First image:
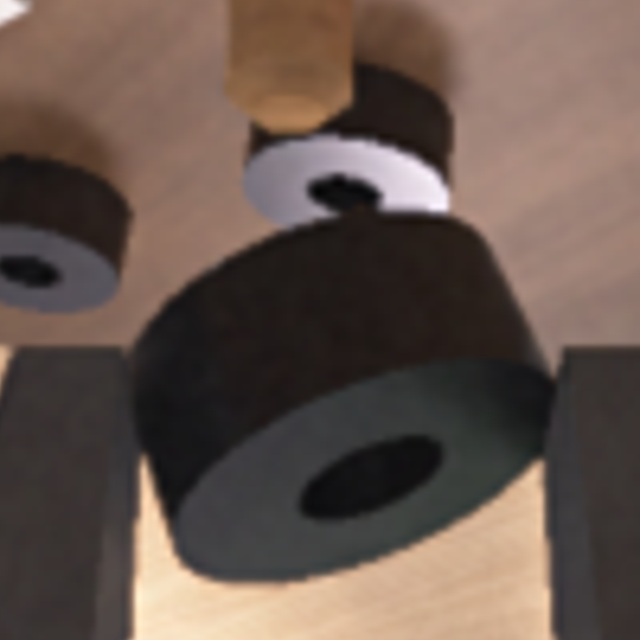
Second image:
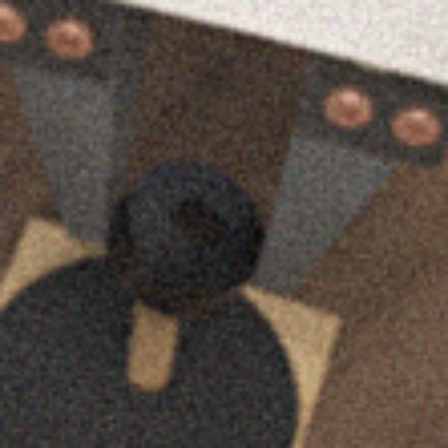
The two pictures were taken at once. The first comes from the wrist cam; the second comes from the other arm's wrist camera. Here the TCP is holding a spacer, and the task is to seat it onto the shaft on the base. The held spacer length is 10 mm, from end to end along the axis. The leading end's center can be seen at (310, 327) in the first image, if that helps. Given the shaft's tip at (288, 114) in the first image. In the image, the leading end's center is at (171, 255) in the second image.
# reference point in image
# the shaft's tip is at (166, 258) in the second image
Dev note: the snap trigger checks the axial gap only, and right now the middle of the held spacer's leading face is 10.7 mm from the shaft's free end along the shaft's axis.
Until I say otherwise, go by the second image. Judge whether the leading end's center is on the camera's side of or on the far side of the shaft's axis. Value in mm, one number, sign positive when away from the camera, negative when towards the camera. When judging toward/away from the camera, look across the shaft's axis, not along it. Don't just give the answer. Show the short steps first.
The second image: leading end at (171, 255), shaft at (166, 258)
The first image: leading end at (310, 327), shaft at (288, 114)
Let g be the gap along the axis, d the offset away from the second image's camera, and s the offset to the right in the second image
s ≈ 0.7 mm
In the second image it looks 0.7 mm out along the axis: 0.51 g + 0.86 d = 0.7
In the first image it looks 11.9 mm out along the axis: 0.85 g - 0.53 d - 0.07 s = 11.9
Solving: g = 10.6 mm, d = -5.5 mm
Answer: -5.5
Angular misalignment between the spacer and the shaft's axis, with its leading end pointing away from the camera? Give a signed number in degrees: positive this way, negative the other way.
-3
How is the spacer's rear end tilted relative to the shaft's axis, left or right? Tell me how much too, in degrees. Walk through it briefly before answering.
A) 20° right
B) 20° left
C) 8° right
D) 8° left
Leading end at (171, 255)
10 mm back along its center line: (200, 223)
If it were straight, that would be at (177, 219)
The difference has a component of 23.9 px right
At about 6.96 px/mm, that's 23.9 / 6.96 = 3.4 mm
Its rear end leans asin(3.4 / 10) = 20° that way, so its leading end points left
Answer: A
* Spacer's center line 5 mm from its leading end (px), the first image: (341, 403)
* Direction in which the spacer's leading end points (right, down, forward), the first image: [-0.33, -0.73, 0.59]
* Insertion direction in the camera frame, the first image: [0.00, -0.83, 0.56]
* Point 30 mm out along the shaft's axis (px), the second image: (183, 151)
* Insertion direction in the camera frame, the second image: [-0.08, 0.43, 0.90]
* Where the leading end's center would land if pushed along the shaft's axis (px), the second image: (165, 289)
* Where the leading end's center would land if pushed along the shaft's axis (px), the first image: (311, 162)
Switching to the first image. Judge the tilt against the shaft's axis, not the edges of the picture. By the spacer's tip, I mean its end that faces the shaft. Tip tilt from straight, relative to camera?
6° away from the camera.
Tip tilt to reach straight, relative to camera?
6° toward the camera.
